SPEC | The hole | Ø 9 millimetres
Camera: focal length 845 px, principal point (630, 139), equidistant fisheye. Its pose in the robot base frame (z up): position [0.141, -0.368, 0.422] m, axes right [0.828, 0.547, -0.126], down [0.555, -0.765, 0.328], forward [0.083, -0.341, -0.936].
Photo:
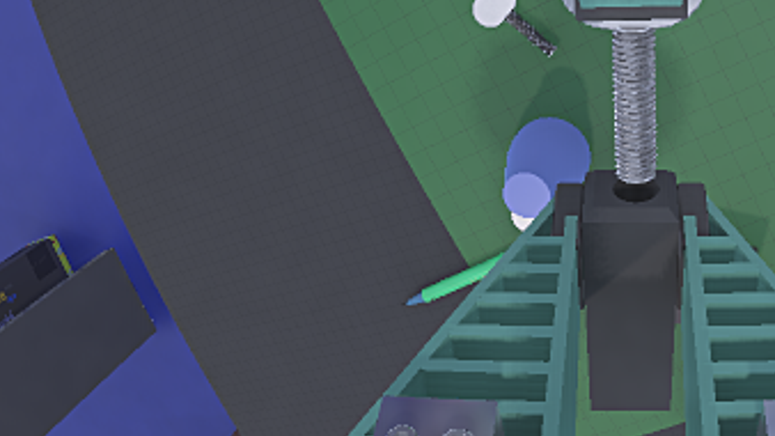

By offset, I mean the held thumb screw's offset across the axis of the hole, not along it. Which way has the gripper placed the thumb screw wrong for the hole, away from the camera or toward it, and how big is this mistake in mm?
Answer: Away from the camera, 1.9 mm.
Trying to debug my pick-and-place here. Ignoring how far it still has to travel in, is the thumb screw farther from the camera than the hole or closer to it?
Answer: Farther
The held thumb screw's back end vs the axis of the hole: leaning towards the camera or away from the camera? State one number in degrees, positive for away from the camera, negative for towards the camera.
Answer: 4
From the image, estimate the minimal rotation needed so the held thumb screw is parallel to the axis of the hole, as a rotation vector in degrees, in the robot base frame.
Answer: [3, 2, -2]
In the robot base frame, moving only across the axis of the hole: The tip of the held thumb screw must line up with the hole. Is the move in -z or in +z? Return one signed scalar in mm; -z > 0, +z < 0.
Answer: -1.8
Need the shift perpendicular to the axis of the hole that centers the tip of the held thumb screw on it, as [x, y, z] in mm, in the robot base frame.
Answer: [0.3, -0.3, 1.8]
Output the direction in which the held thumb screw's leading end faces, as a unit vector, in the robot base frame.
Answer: [0.55, -0.82, -0.15]
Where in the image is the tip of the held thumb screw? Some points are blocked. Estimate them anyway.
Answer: (636, 173)
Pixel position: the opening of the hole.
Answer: (635, 188)
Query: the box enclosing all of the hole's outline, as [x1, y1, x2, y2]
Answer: [612, 175, 658, 202]
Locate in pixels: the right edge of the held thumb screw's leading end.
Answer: (656, 173)
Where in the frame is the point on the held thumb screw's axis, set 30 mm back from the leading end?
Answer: (633, 28)
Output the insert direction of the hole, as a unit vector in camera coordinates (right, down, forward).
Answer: [0.00, 0.85, 0.53]
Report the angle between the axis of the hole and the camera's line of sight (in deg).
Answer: 55°
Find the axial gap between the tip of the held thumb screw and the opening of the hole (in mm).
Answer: 2.3 mm
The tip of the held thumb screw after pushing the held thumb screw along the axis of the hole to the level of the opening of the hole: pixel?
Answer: (636, 183)
